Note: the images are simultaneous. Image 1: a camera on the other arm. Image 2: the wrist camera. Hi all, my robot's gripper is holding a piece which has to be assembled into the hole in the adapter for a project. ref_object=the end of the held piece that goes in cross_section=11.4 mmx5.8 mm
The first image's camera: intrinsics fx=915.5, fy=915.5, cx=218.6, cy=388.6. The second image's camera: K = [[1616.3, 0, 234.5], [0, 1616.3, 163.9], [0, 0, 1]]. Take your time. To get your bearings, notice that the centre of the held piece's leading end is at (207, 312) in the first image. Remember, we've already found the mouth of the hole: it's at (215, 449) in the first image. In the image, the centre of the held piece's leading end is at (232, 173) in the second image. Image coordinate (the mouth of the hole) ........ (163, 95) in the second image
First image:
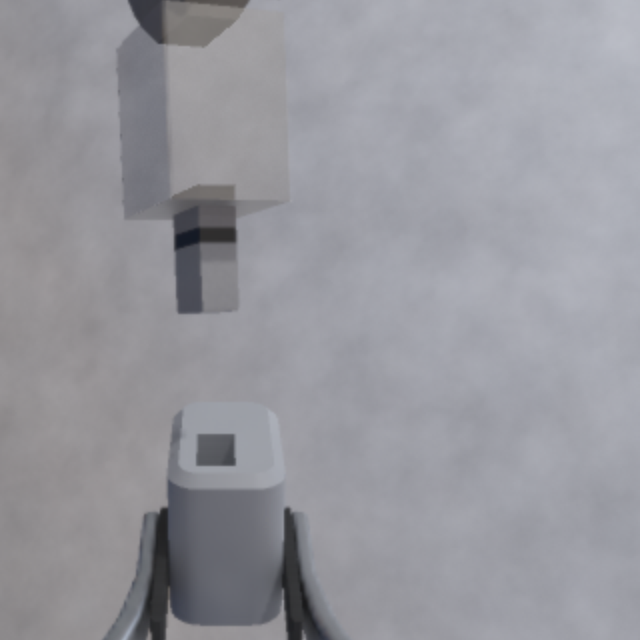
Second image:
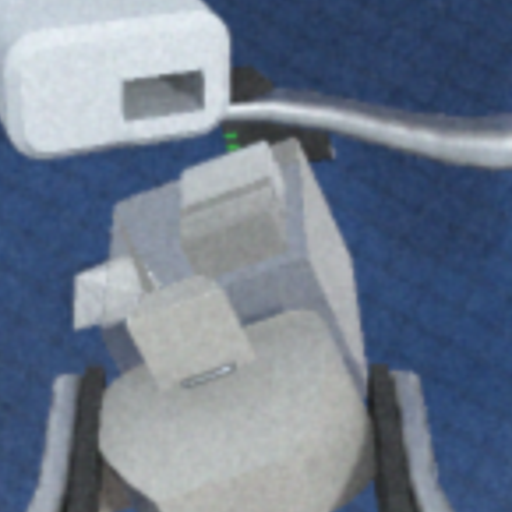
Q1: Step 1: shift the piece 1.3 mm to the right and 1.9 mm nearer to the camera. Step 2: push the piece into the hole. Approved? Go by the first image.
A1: No. That move goes the wrong way. Swing the piece's tail end 2 deg to the right and 18 deg nearer to the camera, pivoting on its leading end. Turn it 22 deg clockwise, as seen from its tail end. Shift the piece 1.3 mm to the right and 1.9 mm further from the camera. Then guide it straight in.
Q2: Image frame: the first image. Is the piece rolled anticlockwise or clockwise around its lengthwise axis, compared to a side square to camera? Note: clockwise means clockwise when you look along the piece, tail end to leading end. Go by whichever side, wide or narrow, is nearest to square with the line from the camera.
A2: Anticlockwise
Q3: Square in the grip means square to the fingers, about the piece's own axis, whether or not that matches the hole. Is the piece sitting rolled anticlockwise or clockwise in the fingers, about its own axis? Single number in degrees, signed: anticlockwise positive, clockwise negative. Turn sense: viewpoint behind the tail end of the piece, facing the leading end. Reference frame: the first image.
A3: 22
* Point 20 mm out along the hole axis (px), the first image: (215, 334)
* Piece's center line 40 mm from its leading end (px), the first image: (196, 46)
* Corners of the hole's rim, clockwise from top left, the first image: (197, 433), (234, 433), (235, 465), (195, 465)
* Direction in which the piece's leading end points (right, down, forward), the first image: [0.04, 1.00, 0.07]
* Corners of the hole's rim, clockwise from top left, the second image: (121, 80), (203, 68), (204, 110), (123, 122)
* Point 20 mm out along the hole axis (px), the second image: (207, 152)
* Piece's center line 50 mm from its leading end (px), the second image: (236, 408)
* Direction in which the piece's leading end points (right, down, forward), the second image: [-0.01, -0.47, 0.88]
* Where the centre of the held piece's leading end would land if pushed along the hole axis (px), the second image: (177, 102)
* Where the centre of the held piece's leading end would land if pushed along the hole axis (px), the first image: (208, 454)
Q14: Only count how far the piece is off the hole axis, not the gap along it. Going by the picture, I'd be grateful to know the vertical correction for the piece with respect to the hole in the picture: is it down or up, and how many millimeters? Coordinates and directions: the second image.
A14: Up, 1.3 mm
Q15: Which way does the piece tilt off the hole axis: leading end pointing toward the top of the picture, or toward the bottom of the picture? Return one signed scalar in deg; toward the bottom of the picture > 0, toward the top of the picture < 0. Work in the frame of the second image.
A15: -2
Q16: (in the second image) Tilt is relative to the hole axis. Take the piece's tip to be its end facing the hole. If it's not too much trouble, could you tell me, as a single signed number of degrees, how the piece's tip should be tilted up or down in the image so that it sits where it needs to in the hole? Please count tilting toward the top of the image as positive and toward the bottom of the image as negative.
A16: -2°
